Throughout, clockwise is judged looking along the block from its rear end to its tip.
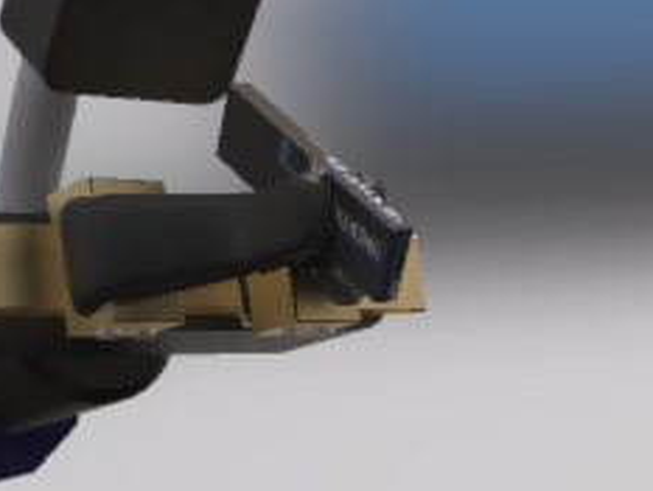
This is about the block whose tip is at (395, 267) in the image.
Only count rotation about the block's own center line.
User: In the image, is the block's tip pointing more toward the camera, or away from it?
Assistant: toward
